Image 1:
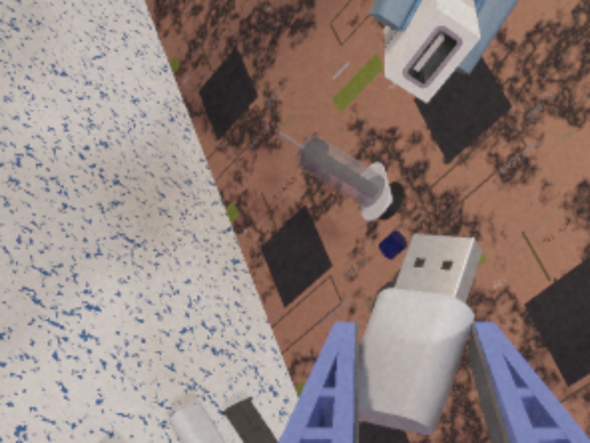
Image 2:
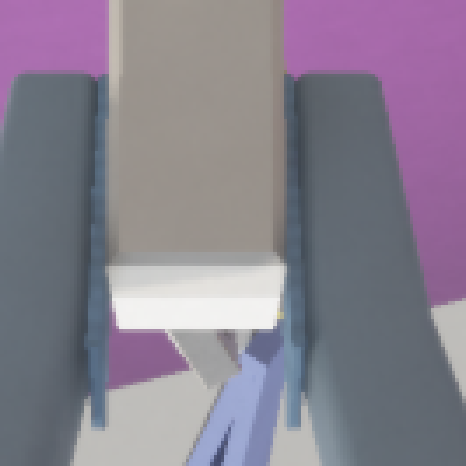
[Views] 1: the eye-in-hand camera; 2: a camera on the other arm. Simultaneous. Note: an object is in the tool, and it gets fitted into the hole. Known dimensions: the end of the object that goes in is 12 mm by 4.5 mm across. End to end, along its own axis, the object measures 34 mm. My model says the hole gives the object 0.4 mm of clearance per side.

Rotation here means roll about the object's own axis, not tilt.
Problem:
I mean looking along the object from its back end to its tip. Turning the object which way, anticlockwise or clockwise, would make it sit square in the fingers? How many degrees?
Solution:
clockwise, 28 degrees
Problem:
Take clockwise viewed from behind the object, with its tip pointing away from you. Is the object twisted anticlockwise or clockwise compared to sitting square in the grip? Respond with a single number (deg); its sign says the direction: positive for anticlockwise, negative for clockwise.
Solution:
+28
